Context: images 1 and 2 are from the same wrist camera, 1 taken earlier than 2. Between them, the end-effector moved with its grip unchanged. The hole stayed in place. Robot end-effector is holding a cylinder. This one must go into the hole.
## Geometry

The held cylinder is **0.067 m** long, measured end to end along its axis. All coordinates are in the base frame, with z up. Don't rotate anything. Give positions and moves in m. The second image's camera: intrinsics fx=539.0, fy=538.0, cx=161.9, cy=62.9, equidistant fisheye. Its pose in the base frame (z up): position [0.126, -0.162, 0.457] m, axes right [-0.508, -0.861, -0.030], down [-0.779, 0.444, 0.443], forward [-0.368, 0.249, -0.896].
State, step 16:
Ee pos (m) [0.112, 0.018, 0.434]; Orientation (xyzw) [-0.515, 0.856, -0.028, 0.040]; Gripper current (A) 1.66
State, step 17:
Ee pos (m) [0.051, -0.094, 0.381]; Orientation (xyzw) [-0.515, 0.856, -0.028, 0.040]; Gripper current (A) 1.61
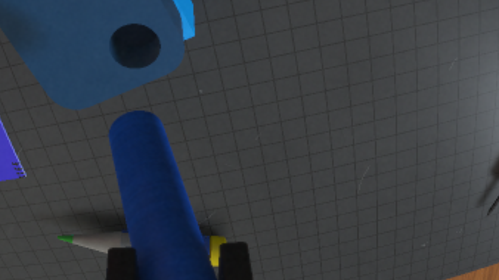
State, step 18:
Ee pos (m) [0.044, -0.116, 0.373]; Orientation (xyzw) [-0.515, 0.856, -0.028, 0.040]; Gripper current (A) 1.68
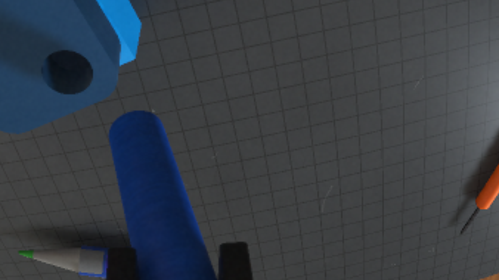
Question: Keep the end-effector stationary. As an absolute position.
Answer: [0.044, -0.116, 0.373]
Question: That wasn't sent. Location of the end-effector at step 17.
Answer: [0.051, -0.094, 0.381]
